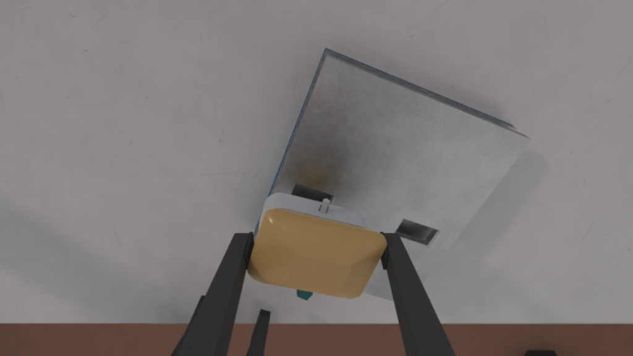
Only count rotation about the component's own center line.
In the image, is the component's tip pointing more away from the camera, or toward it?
away

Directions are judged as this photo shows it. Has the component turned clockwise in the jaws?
yes
